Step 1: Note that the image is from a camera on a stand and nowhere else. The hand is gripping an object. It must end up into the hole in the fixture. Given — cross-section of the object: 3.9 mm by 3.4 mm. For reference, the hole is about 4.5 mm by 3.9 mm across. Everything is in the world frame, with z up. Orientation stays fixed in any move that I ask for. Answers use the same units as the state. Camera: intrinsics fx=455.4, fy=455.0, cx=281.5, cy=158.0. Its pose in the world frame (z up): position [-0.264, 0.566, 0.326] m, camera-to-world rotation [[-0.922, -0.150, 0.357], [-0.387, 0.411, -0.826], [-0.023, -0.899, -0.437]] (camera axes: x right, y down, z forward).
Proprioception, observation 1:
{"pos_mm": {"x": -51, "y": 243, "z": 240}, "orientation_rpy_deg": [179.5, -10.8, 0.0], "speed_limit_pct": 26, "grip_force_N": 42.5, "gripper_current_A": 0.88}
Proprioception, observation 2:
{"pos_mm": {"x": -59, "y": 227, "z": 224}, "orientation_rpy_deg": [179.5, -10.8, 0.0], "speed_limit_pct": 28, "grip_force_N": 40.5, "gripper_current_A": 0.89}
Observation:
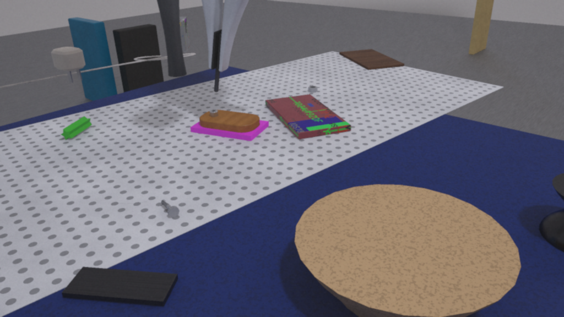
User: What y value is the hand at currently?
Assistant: 227
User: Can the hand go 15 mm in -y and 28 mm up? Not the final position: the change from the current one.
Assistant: {"x": 0, "y": -15, "z": 28}
